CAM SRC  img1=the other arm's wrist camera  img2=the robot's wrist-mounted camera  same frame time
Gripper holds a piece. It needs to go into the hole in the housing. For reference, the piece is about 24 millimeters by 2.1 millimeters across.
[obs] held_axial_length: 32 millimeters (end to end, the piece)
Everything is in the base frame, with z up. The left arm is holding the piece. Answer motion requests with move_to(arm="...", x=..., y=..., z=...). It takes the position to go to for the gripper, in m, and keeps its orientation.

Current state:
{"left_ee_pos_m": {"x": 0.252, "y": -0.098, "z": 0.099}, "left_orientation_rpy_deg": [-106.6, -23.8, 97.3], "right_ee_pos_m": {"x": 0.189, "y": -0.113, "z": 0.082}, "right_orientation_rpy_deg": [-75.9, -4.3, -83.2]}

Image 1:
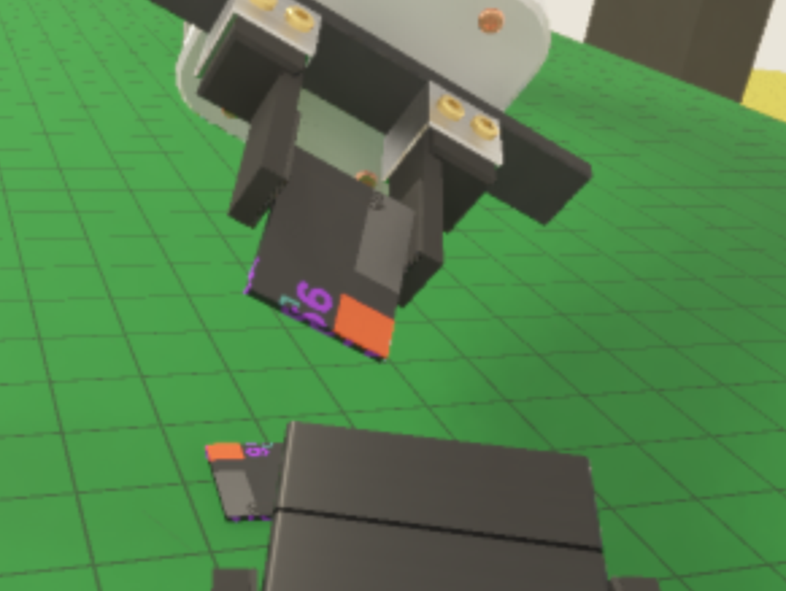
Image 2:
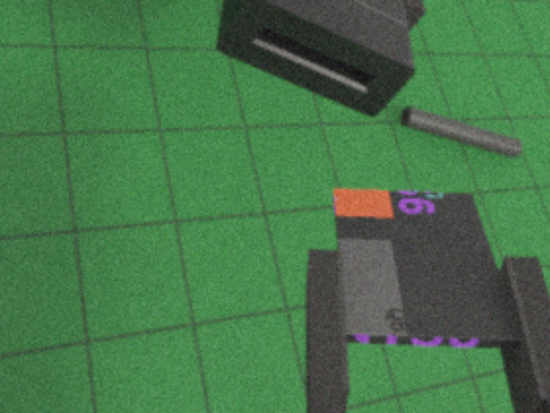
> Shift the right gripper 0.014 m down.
move_to(arm="right", x=0.189, y=-0.113, z=0.068)
